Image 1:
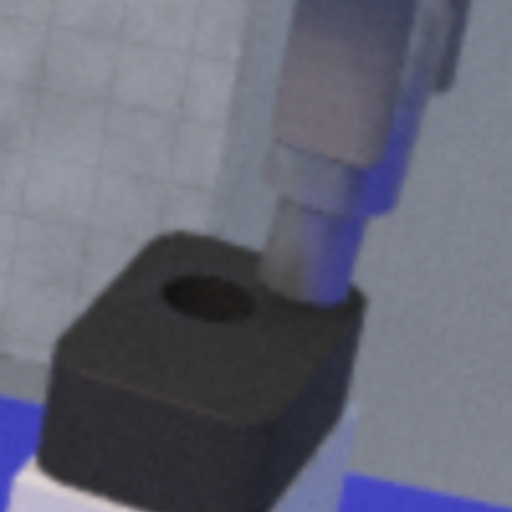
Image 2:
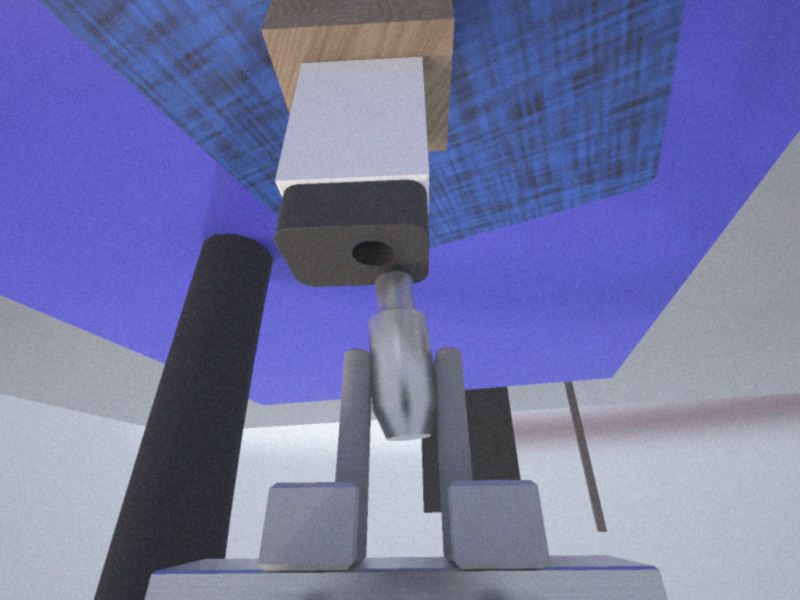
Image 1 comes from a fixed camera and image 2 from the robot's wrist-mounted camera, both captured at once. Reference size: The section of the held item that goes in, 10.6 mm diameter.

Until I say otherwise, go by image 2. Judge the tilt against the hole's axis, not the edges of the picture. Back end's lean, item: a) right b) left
a

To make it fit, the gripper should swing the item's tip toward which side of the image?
Right

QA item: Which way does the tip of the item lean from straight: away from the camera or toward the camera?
The tip leans 2° toward the camera.

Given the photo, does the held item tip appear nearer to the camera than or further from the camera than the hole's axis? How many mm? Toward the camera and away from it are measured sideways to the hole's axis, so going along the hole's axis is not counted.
Further, 8.5 mm

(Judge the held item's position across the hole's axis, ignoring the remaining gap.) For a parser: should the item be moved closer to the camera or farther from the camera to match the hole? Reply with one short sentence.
It should be moved closer to the camera.
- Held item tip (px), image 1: [298, 294]
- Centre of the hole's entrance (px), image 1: [208, 298]
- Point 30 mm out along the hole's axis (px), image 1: [253, 63]
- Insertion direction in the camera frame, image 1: [-0.09, 0.84, 0.54]
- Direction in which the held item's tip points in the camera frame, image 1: [-0.17, 0.86, 0.49]
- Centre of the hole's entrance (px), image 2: [372, 253]
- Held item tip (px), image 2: [393, 276]
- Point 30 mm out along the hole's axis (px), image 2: [368, 361]
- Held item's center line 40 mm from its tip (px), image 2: [407, 422]
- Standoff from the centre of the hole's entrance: 1.4 mm
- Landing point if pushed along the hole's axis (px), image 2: [393, 272]
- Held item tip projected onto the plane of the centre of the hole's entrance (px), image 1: [296, 305]

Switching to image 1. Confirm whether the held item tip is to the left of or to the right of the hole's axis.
Right
